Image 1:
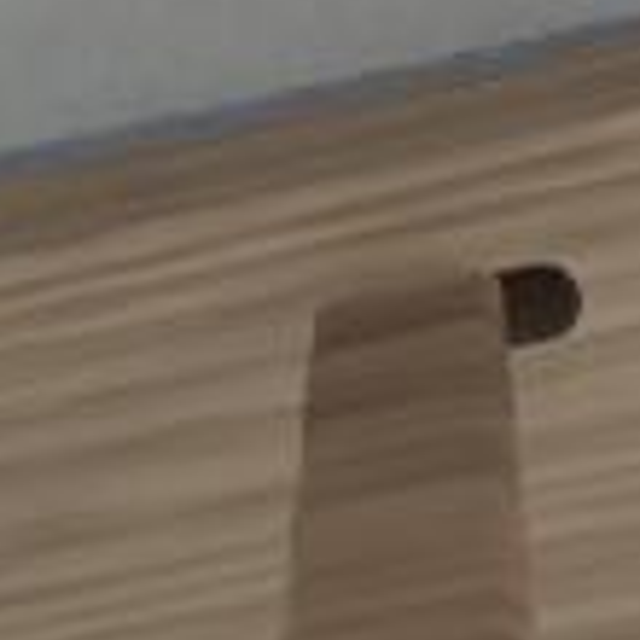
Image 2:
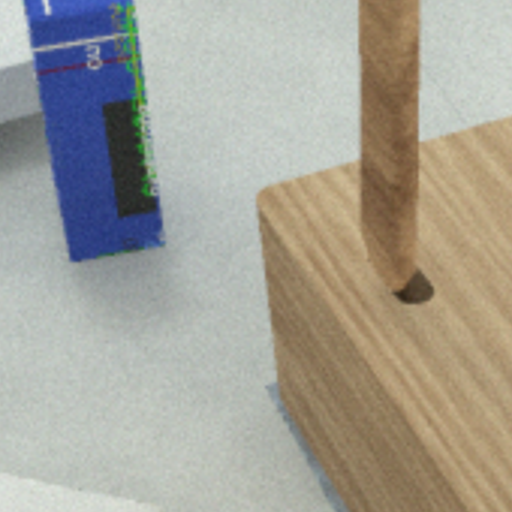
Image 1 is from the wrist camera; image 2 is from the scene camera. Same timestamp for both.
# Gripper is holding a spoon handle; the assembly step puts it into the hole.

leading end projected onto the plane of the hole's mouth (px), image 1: (407,280)
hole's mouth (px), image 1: (480,316)

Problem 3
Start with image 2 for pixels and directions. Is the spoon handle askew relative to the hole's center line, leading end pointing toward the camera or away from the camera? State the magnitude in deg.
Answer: 1 deg toward

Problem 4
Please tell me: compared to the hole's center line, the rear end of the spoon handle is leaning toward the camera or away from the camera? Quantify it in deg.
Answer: 1 deg away
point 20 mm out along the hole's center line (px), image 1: (485,387)
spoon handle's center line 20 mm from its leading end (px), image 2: (388,141)

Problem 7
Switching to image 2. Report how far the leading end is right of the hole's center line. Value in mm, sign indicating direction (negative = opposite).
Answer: -2

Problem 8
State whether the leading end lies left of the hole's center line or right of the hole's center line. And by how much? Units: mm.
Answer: 2 mm left
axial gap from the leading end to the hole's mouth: 4 mm
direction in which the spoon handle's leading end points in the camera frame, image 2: [0.02, 0.79, 0.62]

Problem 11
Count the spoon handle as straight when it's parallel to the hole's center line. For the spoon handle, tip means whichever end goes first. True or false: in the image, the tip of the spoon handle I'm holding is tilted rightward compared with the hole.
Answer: False
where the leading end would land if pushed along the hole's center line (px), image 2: (390,299)
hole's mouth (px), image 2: (401,274)
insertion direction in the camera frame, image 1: [0.00, -0.16, 0.99]

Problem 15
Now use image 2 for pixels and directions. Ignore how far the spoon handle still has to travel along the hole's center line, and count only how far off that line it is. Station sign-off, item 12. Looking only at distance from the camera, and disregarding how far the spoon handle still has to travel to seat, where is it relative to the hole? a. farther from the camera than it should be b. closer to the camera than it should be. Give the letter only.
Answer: b
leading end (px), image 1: (407,293)
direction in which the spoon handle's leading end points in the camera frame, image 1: [0.00, -0.22, 0.98]
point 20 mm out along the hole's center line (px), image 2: (393,147)
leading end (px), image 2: (388,274)
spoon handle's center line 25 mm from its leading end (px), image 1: (407,409)

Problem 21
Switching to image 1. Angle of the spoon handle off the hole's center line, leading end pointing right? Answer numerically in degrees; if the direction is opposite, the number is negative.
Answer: 0
